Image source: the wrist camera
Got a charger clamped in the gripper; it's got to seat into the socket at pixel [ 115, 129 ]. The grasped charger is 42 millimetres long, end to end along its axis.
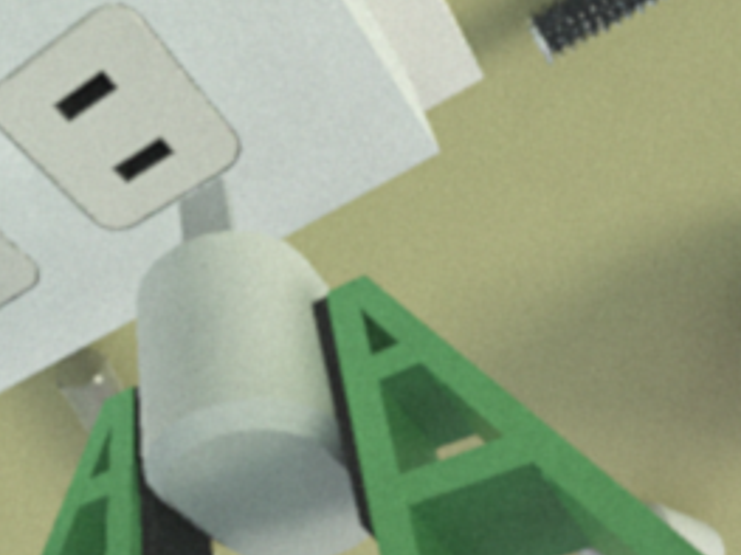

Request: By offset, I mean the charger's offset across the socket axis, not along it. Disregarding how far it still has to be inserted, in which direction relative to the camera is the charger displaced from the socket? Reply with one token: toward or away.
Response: away
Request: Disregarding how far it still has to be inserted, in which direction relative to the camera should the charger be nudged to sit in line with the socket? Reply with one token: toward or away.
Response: toward
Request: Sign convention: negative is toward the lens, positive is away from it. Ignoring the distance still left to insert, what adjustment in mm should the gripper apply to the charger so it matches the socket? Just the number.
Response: -5.8
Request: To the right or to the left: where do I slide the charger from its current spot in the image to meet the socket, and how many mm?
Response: To the left, 13.5 mm
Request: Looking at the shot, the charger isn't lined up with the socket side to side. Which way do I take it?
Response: Left
